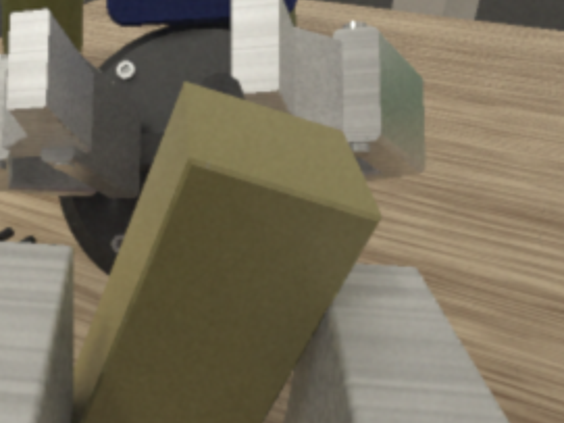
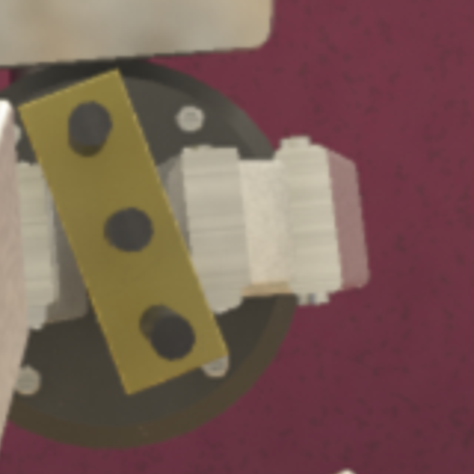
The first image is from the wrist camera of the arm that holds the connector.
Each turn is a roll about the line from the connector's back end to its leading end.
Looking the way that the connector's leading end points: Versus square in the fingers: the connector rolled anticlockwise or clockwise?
Clockwise
